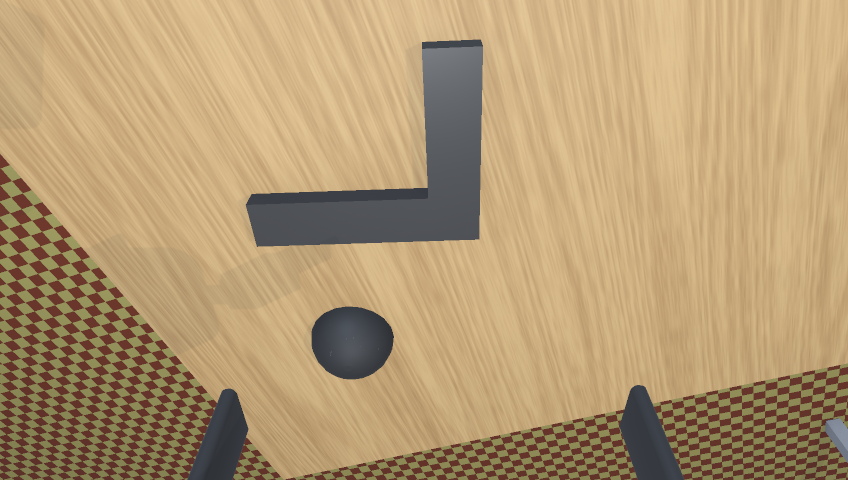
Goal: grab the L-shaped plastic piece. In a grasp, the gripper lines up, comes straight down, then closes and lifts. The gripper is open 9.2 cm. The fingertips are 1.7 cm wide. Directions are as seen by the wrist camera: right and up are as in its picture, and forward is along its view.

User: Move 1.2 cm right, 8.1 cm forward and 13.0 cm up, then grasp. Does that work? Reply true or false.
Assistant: false

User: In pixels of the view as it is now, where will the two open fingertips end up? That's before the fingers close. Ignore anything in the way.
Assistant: (342, 15) and (577, 11)

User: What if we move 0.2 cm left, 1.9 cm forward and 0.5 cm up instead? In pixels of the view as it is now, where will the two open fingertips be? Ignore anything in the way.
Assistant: (257, 370) and (589, 367)

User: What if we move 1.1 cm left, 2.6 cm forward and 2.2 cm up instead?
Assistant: (237, 307) and (554, 304)

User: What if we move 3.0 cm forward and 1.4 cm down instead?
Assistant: (277, 423) and (586, 420)

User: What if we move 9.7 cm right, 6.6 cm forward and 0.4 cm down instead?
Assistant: (569, 363) and (823, 361)

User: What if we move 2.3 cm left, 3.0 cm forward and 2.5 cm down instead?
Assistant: (199, 461) and (508, 459)

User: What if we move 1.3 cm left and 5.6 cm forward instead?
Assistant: (260, 358) and (526, 356)

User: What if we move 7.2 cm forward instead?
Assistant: (307, 349) and (552, 346)

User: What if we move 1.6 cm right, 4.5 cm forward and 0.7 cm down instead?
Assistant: (337, 387) and (620, 385)
